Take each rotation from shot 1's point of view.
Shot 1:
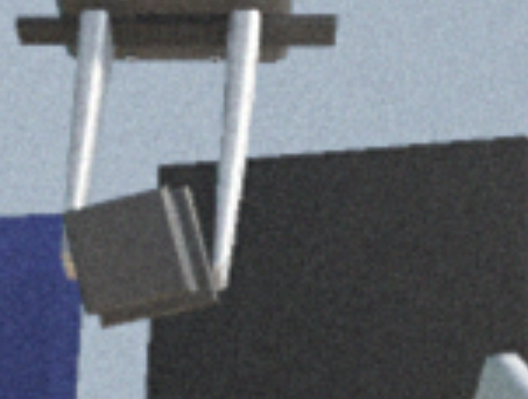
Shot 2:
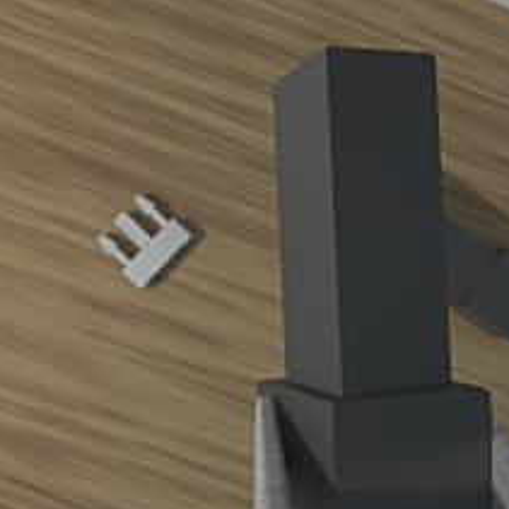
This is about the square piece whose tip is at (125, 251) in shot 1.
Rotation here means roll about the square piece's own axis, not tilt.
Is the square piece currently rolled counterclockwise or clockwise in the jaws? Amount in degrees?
17° counterclockwise

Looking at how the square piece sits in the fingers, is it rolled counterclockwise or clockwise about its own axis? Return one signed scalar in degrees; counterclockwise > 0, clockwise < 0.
17
